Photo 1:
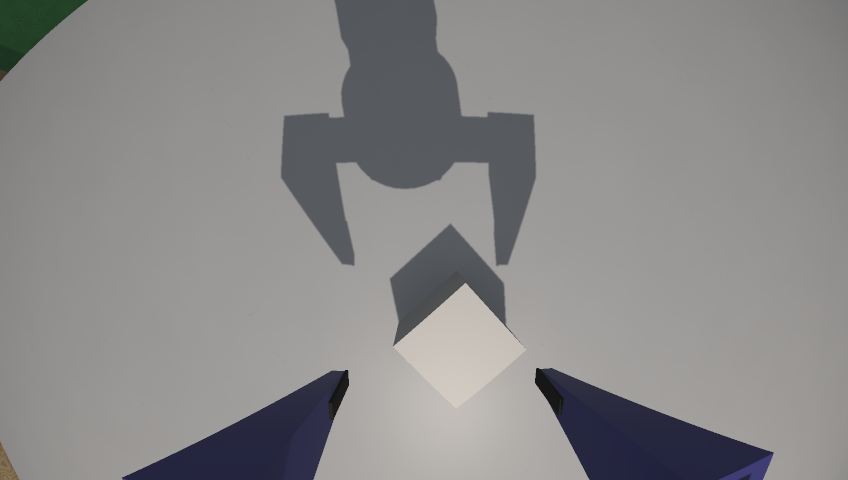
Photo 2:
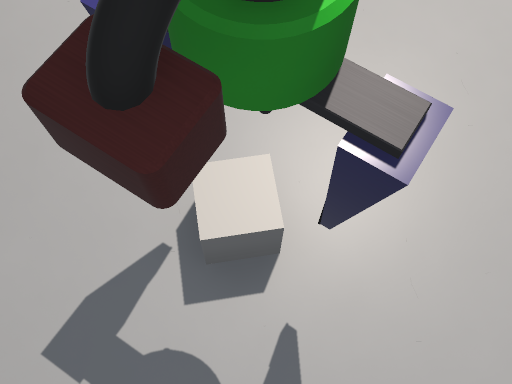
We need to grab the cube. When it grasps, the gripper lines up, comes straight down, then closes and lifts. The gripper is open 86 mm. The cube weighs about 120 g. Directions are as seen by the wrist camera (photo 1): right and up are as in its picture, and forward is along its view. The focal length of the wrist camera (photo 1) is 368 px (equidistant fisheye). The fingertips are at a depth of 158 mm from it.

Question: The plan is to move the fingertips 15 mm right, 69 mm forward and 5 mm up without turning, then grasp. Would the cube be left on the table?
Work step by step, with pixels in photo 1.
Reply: Open fingertips: (392, 331) and (526, 329)
Their height above the table: 11 mm
Way in: clear.
The fingers overlap it by 39 mm from their tips.
Width at the pads: 71 mm
Once gripped, the pads press on it head-on.
Weight: about 120 g
Center of mass: (456, 335), 2 mm horizontally from the middle of where it's gripped
The pads can hold that.
Answer: No.

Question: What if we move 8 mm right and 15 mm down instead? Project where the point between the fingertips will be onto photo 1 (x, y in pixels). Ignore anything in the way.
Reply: (459, 407)

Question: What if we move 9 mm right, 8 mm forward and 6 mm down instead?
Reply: (462, 383)

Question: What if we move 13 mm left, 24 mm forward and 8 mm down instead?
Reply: (414, 377)

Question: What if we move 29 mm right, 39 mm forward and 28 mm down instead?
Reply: (488, 397)

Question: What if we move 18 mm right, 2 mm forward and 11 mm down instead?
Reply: (482, 398)

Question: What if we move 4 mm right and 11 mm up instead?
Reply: (451, 357)

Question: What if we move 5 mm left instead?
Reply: (432, 379)
